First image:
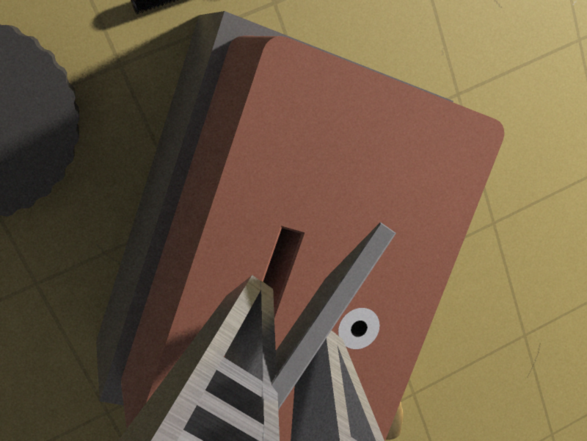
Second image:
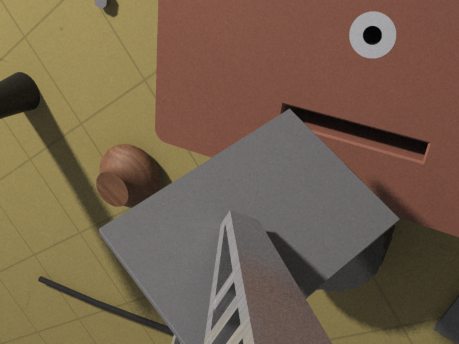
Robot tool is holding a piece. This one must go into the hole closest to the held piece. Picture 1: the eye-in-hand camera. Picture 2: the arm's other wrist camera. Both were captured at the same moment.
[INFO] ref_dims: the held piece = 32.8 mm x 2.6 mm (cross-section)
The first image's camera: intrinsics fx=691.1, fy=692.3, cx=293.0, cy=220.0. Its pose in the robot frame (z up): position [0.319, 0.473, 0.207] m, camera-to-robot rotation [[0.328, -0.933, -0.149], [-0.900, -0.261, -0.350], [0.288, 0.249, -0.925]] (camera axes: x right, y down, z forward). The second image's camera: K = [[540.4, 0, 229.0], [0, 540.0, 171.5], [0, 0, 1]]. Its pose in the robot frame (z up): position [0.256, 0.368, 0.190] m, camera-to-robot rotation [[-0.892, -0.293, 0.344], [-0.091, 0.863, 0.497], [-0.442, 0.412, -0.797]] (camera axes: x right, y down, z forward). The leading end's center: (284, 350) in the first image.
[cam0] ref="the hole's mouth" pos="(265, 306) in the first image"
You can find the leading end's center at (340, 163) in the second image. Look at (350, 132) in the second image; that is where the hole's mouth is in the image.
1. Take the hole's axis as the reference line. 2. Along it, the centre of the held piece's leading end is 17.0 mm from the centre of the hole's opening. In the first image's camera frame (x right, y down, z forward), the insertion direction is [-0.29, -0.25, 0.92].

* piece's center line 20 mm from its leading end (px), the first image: (295, 343)
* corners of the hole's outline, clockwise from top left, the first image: (282, 228), (302, 234), (250, 380), (230, 377)
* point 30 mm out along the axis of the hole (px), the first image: (308, 368)
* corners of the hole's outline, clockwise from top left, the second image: (283, 104), (428, 143), (422, 162), (281, 122)
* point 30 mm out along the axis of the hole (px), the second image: (309, 187)
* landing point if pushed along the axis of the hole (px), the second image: (360, 134)
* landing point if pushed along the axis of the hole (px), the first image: (262, 317)
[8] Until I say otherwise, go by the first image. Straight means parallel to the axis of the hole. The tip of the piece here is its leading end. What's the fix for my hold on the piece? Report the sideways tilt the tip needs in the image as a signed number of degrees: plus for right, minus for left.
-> -9°
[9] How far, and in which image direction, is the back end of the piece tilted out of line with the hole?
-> 9° to the left
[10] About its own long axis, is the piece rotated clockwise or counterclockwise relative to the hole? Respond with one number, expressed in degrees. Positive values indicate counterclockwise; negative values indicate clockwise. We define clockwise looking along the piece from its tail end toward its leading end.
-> -20
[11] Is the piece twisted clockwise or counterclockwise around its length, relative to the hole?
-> clockwise
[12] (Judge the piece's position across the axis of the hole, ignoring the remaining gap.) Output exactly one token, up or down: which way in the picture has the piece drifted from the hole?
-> down
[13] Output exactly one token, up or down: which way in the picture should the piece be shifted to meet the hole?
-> up
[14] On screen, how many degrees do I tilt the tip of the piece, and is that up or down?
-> 29°, up
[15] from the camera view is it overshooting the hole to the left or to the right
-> to the left
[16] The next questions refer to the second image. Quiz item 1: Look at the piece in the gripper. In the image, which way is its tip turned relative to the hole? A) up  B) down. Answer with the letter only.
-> A
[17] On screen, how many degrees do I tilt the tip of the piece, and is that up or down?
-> 15°, down
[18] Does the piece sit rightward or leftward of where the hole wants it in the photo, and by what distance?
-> Rightward, 2.5 mm
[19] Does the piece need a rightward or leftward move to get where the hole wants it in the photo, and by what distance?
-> Leftward, 2.5 mm
